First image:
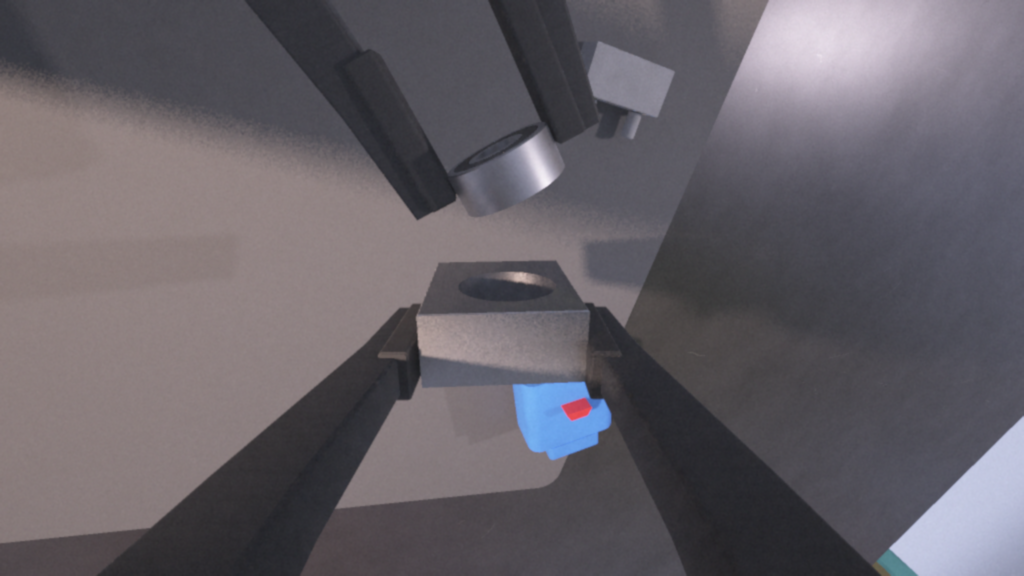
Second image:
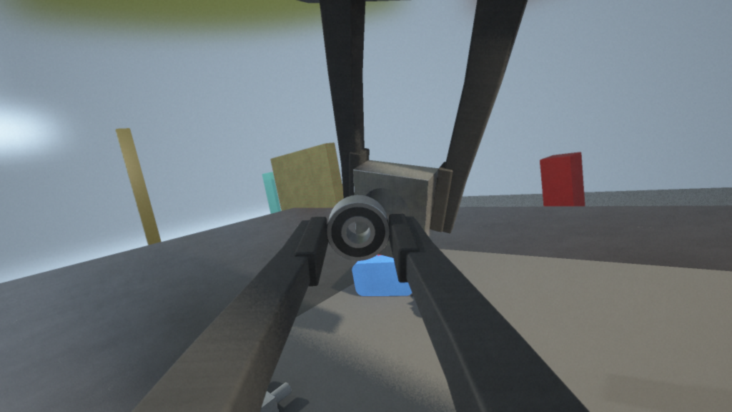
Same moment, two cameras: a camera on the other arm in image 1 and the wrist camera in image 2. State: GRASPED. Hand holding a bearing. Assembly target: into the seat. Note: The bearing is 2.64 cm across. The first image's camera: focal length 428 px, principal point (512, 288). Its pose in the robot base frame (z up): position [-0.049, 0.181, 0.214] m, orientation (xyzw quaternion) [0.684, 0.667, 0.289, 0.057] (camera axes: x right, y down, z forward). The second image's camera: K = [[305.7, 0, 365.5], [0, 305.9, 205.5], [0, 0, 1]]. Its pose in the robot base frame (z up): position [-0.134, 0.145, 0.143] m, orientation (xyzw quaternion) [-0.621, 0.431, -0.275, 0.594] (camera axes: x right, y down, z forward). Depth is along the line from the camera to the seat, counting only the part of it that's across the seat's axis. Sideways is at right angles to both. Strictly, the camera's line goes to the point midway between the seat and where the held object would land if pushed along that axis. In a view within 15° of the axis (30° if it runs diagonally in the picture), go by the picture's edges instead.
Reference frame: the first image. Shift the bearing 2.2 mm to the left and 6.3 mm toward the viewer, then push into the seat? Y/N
No. That move goes the wrong way. Swing the bearing's back end 26.3 degrees to the right and 10.1 degrees away from the viewer, pivoting on its leading end. Move the bearing 2.2 mm to the left and 6.3 mm away from the viewer. Then slide it straight in.

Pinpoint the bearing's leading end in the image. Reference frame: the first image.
(515, 188)

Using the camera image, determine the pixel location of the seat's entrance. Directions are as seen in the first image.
(507, 285)

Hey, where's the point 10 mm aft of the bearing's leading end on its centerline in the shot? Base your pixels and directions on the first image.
(496, 151)

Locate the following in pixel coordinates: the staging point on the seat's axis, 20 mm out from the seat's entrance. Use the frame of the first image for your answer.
(506, 213)

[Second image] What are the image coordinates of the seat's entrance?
(385, 212)

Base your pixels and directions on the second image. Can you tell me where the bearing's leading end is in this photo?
(358, 223)

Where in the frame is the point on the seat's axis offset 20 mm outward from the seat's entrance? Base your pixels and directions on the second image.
(368, 229)

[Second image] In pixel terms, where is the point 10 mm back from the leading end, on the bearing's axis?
(358, 232)

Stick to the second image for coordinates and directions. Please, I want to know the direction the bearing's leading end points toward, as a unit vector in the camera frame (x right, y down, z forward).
[-0.02, -0.30, 0.95]

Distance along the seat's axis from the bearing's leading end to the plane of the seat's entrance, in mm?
26.9 mm

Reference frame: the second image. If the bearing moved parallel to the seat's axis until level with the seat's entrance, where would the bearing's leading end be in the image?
(382, 200)

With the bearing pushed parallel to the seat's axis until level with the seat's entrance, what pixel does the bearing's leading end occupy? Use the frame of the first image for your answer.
(515, 292)
